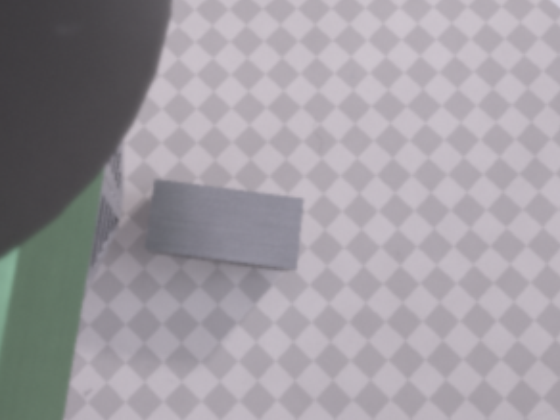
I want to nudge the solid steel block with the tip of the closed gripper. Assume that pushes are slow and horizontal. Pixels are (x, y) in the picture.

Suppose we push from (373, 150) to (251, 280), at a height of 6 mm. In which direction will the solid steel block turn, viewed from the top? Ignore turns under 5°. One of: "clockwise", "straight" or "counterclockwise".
clockwise
